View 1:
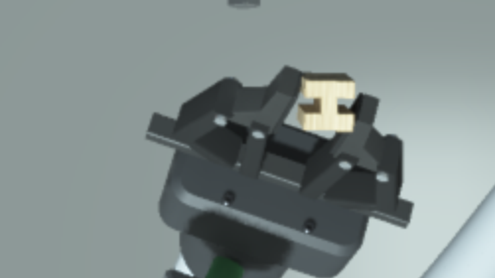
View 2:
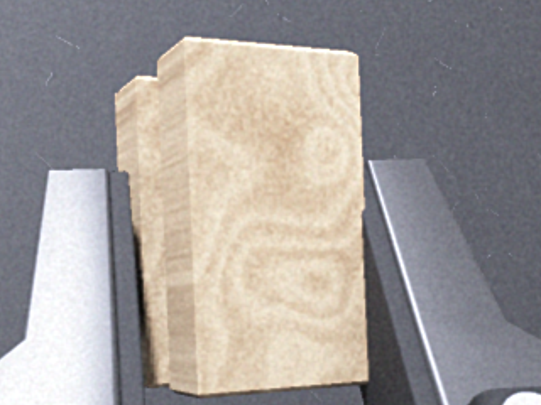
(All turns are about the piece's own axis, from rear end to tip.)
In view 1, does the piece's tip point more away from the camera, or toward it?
toward
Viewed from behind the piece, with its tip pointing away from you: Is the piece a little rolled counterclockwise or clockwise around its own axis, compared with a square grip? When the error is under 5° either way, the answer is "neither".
clockwise
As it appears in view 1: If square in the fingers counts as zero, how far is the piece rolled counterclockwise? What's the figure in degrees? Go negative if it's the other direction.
18
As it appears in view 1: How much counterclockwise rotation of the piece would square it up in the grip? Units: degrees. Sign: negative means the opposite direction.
-18
